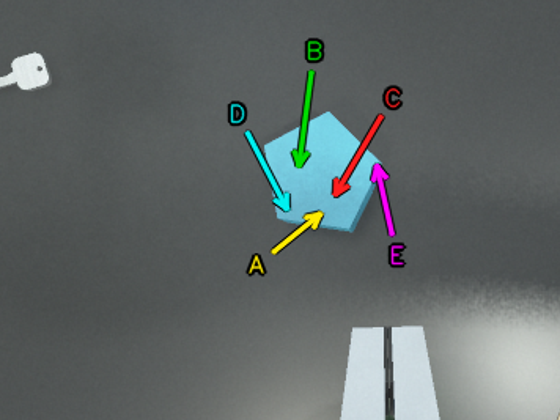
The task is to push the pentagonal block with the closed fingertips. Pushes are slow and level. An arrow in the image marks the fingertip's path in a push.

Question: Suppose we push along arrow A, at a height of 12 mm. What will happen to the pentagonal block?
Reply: It slides, and turns counterclockwise by about 10° (seen from above).

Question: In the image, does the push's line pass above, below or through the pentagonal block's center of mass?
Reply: Below it

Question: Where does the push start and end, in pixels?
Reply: From (273, 251) to (319, 214)
